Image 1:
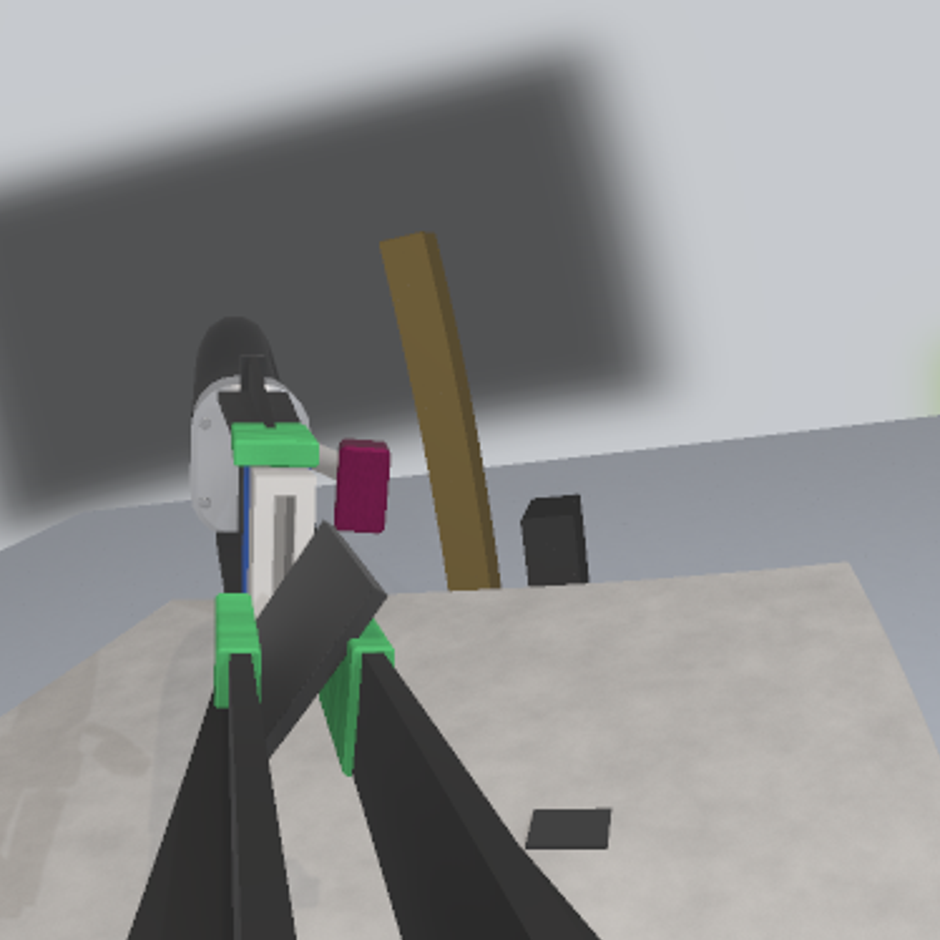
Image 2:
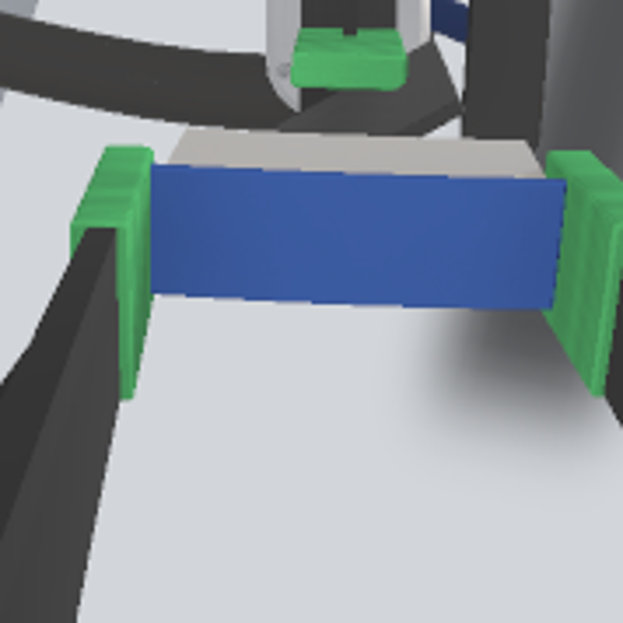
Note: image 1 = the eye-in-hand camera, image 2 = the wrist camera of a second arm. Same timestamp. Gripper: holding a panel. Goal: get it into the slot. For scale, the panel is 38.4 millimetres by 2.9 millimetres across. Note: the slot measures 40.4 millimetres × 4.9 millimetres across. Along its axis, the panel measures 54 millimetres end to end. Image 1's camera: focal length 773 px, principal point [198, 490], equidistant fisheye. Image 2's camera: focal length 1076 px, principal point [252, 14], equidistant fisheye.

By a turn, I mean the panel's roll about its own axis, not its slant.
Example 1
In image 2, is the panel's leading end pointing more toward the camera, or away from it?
toward

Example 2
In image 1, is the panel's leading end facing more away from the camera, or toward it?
away

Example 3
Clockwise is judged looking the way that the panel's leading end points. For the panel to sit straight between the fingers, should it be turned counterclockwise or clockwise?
counterclockwise

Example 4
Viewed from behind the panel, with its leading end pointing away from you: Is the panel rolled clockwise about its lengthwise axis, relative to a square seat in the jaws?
yes
